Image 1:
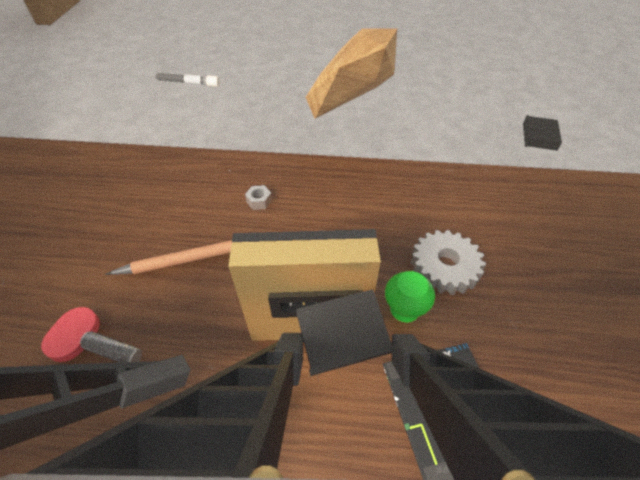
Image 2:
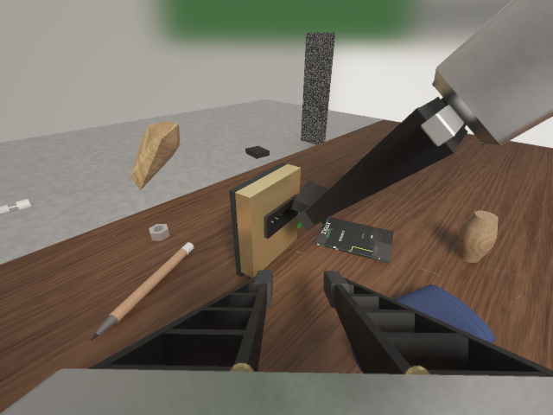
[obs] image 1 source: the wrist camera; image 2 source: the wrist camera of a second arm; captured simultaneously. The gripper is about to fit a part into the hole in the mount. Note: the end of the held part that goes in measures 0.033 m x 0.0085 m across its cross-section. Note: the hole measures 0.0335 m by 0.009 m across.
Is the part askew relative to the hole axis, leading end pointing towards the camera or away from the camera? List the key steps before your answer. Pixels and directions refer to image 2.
If it were straight, the part would be seen about 64° from end-on
It's seen about 83° from end-on
Its back end leans 83 - 64 = 19° away from the camera, so its leading end points towards the camera
=> Towards

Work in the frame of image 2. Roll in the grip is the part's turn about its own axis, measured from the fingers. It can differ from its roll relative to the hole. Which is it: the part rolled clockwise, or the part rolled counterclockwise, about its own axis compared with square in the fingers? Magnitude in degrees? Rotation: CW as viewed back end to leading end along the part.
Clockwise, 3 degrees

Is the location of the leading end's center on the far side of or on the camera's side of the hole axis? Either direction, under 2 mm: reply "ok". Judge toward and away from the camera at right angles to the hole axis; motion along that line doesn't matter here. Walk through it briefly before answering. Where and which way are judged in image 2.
Image 2: leading end at (299, 193), hole at (283, 216)
Image 1: leading end at (334, 301), hole at (316, 306)
Let g be the gap along the axis, d the offset away from image 2's camera, and s the offset downward in image 2
s ≈ -20.2 mm
In image 2 it looks 5.2 mm out along the axis: 0.89 g + 0.46 d + 0.02 s = 5.2
In image 1 it looks 7.7 mm across the axis (right is positive): 0.83 d - 0.56 s = 7.7
Solving: g = 8.5 mm, d = -4.4 mm
=> Camera's side

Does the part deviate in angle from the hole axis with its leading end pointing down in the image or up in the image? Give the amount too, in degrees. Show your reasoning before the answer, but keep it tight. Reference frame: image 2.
Leading end at (299, 193)
10 mm back along its center line: (311, 198)
If it were straight, that would be at (311, 197)
The difference has a component of 1.1 px down in the image
At about 1.35 px/mm, that's 1.1 / 1.35 = 0.8 mm
Its back end leans asin(0.8 / 10) = 5° that way, so its leading end points up in the image
=> Up, 5 degrees
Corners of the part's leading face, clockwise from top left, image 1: (296, 308), (372, 288), (369, 294), (296, 314)
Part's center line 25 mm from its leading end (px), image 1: (351, 360)
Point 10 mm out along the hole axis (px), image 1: (316, 326)
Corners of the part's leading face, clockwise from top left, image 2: (307, 179), (304, 188), (290, 208), (294, 199)
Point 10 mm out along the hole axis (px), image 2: (294, 220)
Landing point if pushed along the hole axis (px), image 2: (289, 190)
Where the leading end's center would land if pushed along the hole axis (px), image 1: (333, 284)
